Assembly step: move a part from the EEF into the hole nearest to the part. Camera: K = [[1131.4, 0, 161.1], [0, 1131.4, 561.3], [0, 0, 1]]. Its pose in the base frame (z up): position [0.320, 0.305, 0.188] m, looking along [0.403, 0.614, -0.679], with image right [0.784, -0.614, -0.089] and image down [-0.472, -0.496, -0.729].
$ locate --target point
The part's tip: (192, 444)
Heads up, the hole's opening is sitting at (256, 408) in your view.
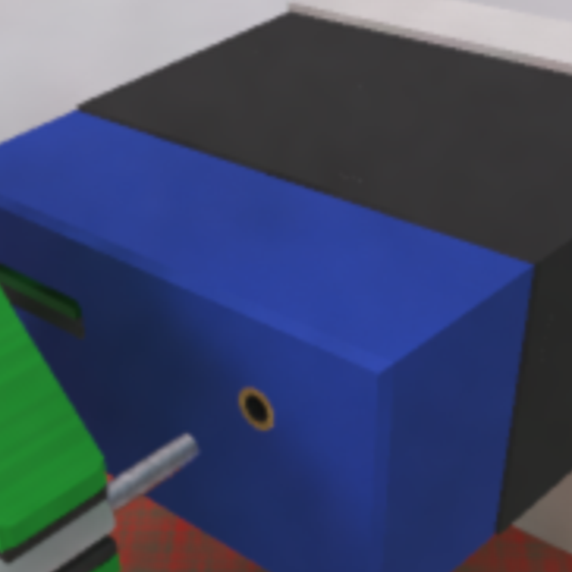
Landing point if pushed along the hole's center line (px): (258, 399)
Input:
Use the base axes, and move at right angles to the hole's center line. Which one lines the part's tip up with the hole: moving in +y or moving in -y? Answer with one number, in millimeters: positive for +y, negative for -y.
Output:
+0.5
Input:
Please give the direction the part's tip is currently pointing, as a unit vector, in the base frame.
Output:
[0.99, 0.10, 0.00]
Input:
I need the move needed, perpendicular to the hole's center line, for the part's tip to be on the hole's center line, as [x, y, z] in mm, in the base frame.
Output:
[-0.1, 0.5, -1.8]
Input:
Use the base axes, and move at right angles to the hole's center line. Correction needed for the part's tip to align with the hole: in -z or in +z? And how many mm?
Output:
-z, 1.8 mm
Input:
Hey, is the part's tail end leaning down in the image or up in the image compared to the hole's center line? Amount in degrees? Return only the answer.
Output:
0.0°
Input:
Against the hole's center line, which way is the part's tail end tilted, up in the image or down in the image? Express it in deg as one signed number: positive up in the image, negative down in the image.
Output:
0.0
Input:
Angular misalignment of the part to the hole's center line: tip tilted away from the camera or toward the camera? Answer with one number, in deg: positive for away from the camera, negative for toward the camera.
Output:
0.0
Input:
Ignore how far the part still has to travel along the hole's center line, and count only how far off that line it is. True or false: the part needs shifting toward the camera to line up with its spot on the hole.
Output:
False
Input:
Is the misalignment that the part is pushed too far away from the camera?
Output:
No
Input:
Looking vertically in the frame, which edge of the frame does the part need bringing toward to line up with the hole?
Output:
The bottom edge
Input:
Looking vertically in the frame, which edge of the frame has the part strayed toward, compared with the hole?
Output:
The top edge
